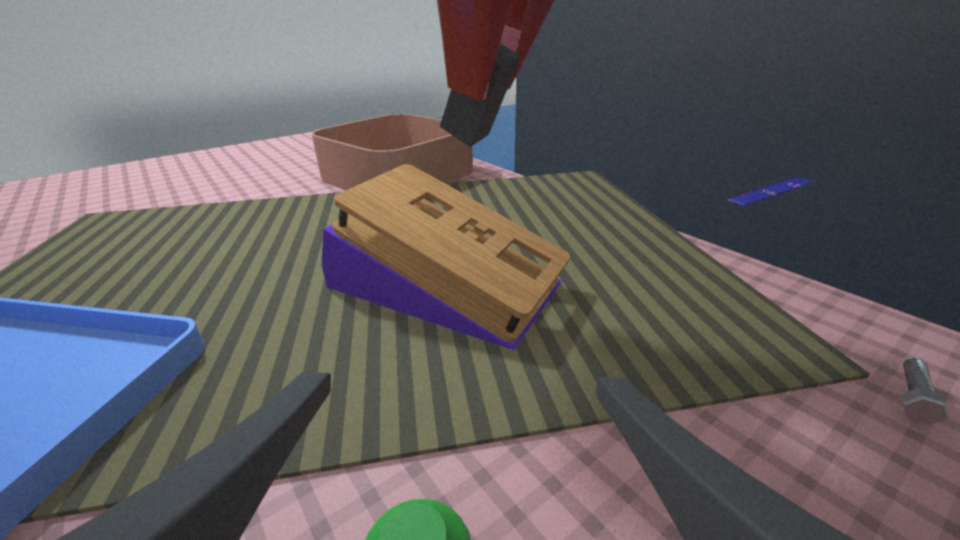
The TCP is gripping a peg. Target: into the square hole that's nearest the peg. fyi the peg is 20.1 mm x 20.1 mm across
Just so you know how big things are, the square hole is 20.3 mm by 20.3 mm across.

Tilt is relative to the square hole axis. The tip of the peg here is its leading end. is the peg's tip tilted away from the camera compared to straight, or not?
yes

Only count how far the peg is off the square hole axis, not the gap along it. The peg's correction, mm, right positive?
-7 mm

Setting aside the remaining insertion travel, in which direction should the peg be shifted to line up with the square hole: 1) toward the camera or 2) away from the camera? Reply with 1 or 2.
1

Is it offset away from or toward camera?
Away

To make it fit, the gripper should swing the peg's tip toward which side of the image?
Right
